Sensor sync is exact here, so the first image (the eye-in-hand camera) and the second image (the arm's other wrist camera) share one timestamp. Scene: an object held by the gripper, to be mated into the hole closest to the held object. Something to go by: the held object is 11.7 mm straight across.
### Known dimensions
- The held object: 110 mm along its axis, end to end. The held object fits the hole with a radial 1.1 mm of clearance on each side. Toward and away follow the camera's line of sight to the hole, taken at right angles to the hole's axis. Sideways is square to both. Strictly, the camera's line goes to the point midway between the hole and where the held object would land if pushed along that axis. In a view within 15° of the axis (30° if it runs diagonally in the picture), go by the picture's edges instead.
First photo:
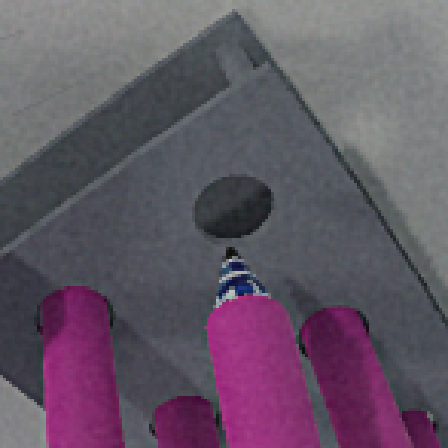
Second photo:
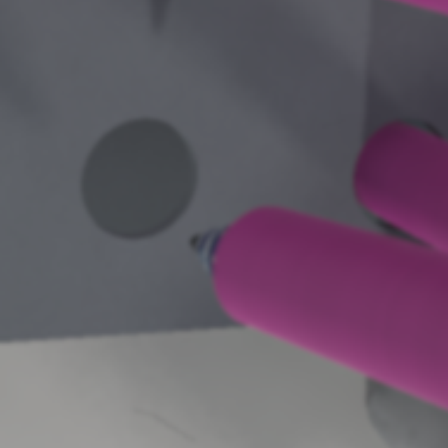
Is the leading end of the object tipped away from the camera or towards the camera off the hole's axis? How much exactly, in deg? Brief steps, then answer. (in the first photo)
If it were straight, the object would be seen about 35° from end-on
It's seen about 43° from end-on
Its back end leans 43 - 35 = 8° away from the camera, so its leading end points towards the camera
Answer: Towards, 8 degrees
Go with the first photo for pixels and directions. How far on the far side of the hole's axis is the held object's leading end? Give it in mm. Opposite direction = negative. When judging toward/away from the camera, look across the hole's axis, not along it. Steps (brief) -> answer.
The first photo: leading end at (229, 248), hole at (235, 211)
The second photo: leading end at (194, 241), hole at (140, 178)
Let g be the gap along the axis, d the offset away from the first photo's camera, and s the offset to the right in the first photo
s ≈ -2.7 mm
In the first photo it looks 5.1 mm out along the axis: 0.55 g + 0.83 d + 0.01 s = 5.1
In the second photo it looks 1.9 mm across the axis (down is positive): -0.96 d + 0.28 s = 1.9
Solving: g = 13.5 mm, d = -2.8 mm
Answer: -2.8
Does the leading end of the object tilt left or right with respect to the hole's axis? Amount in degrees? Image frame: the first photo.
Right, 3 degrees
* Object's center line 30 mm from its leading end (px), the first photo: (265, 405)
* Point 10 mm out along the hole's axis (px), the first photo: (247, 245)
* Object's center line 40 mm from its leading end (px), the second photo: (408, 314)
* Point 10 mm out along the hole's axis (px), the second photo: (170, 200)
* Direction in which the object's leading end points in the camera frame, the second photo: [-0.54, 0.04, 0.84]
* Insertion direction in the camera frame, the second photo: [-0.45, -0.07, 0.89]
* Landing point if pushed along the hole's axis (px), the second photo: (152, 209)
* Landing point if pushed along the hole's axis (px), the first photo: (214, 203)
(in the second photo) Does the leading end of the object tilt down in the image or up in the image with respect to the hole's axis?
Down
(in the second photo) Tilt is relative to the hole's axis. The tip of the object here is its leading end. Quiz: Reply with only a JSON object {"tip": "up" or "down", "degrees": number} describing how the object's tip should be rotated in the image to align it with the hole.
{"tip": "up", "degrees": 6}
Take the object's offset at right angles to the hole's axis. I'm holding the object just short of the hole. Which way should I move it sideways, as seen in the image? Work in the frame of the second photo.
Left.
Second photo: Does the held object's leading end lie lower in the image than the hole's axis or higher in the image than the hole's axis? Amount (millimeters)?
Lower, 3.7 mm
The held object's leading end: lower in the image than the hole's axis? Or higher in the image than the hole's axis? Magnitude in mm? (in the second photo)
Lower, 3.7 mm
